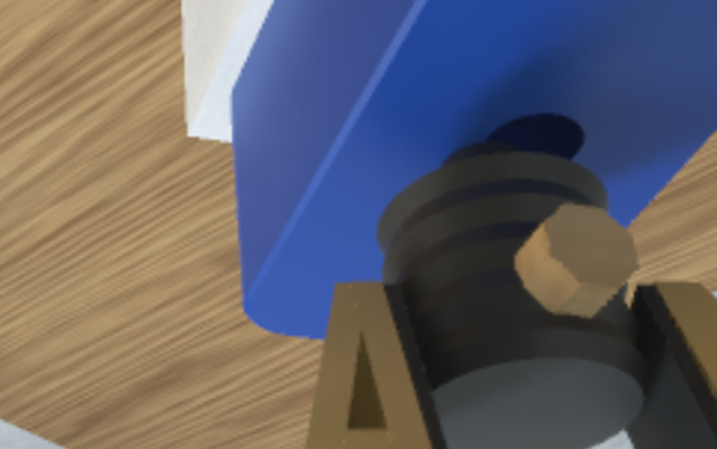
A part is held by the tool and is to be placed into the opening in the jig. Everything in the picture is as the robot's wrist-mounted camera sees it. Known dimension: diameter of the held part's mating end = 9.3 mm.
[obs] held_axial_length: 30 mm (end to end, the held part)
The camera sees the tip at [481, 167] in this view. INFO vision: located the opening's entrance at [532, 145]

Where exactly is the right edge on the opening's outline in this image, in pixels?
[584, 134]

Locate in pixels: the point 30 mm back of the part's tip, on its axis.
[524, 414]

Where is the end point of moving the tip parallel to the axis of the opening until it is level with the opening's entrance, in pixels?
[479, 159]

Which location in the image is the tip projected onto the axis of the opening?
[534, 154]
